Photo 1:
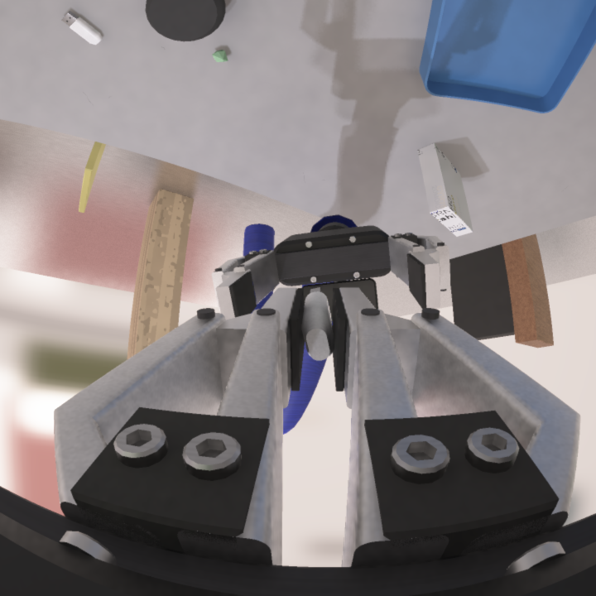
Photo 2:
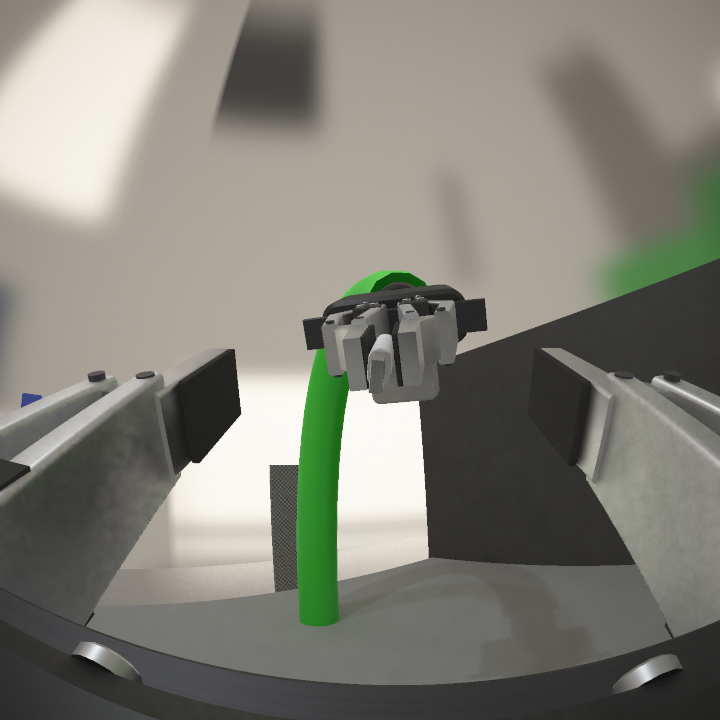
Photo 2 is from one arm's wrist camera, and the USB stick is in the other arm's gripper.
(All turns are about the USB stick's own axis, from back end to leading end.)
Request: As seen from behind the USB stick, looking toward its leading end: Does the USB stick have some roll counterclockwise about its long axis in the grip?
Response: yes
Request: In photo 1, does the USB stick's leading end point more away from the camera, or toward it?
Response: away
